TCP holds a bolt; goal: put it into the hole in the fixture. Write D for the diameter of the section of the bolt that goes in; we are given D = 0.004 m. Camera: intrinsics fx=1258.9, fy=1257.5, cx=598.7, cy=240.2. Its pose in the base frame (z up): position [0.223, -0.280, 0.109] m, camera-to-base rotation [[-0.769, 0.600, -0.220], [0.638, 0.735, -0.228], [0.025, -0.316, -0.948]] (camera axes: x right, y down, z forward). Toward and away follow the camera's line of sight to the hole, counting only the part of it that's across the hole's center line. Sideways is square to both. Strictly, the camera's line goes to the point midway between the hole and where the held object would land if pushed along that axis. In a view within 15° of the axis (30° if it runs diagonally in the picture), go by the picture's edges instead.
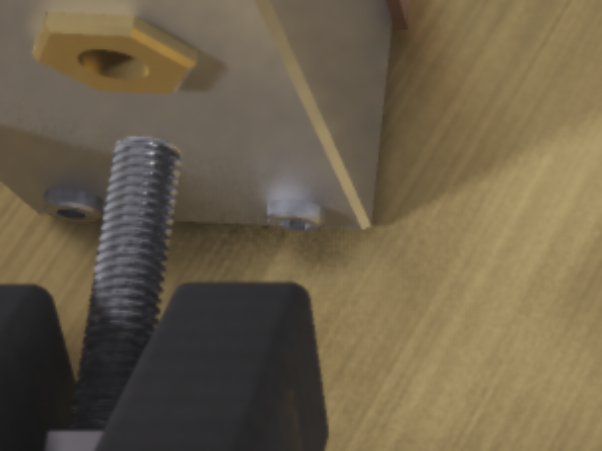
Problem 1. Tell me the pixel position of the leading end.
(148, 150)

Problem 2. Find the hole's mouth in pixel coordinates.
(113, 65)

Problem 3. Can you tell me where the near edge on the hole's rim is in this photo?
(115, 51)

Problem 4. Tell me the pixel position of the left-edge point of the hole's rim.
(77, 57)

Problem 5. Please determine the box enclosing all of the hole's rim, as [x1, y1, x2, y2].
[77, 49, 148, 79]

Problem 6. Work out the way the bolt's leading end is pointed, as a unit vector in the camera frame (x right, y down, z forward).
[-0.01, -0.91, 0.41]

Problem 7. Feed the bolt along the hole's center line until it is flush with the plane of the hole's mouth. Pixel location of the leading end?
(164, 55)

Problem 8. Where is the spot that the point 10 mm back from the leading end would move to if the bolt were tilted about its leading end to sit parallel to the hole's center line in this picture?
(122, 310)

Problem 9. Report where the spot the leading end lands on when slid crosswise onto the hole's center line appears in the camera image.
(96, 158)

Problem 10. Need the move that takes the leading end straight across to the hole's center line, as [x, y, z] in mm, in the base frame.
[2.8, -2.5, -1.7]

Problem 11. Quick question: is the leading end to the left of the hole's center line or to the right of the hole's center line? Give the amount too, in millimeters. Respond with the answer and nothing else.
2.9 mm right

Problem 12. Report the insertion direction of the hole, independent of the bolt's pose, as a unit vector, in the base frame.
[-0.67, -0.74, 0.00]

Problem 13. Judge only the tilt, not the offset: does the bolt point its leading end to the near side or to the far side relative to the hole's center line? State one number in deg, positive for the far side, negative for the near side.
7

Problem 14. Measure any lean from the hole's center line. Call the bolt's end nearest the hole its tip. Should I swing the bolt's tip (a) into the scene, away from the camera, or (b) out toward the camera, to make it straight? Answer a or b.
b

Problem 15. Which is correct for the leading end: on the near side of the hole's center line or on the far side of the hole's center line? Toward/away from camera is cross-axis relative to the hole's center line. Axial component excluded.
Near side

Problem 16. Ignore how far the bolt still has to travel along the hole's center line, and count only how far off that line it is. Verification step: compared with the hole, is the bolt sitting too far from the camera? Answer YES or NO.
NO

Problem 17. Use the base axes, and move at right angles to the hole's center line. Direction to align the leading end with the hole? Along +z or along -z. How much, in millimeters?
1.7 mm -z
